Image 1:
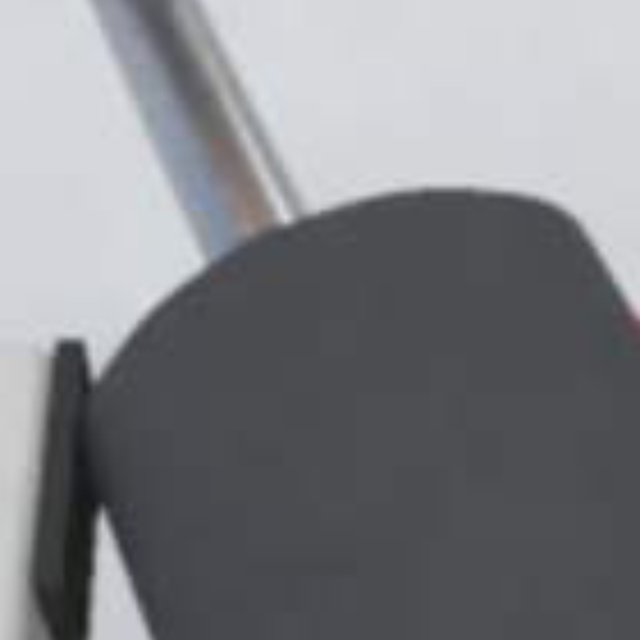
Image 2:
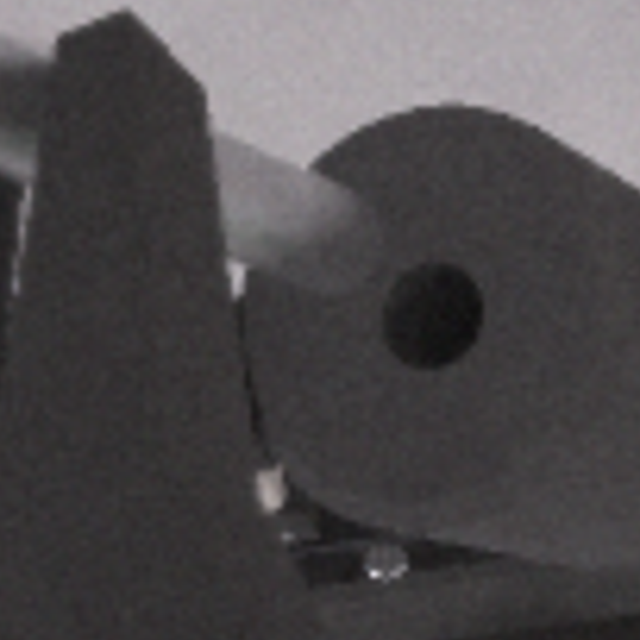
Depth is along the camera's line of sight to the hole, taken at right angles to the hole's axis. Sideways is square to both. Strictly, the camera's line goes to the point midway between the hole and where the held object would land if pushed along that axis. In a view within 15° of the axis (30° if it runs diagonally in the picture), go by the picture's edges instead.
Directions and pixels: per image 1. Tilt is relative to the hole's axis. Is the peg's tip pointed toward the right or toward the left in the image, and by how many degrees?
Toward the right, 2°
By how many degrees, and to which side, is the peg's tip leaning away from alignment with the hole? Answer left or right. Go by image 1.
2 degrees, right
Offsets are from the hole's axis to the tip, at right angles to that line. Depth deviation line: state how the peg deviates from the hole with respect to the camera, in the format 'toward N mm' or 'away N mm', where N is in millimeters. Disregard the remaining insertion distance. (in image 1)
away 4.8 mm
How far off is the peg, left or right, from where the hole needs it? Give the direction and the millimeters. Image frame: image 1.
4.0 mm left
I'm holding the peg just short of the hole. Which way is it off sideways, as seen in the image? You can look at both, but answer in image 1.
Left.
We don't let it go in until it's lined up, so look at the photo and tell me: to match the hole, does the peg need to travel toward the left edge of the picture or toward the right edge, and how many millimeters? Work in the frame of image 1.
Toward the right edge, 4.0 mm
